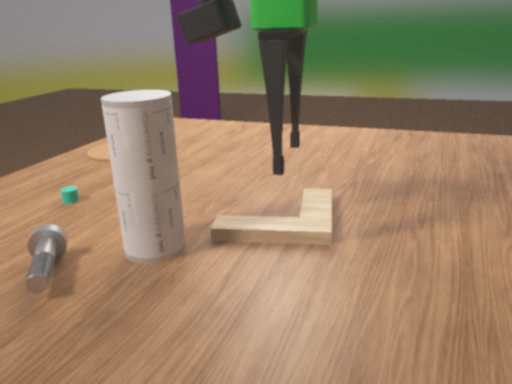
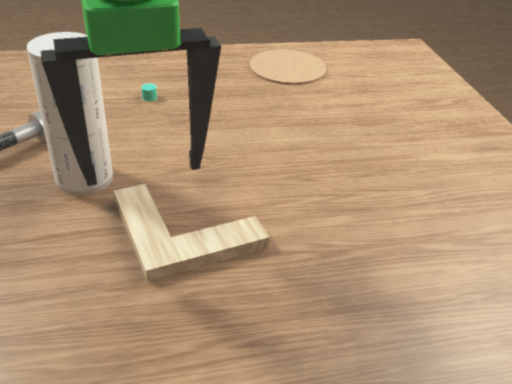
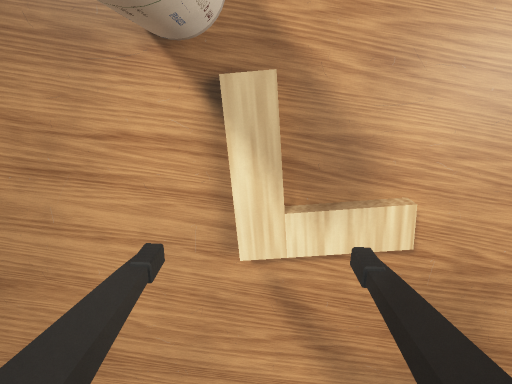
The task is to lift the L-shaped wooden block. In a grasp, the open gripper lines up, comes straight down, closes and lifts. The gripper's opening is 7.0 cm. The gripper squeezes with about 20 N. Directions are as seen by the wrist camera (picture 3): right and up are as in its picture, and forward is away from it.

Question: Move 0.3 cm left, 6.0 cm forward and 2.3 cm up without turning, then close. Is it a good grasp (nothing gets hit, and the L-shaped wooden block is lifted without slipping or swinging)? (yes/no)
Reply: yes
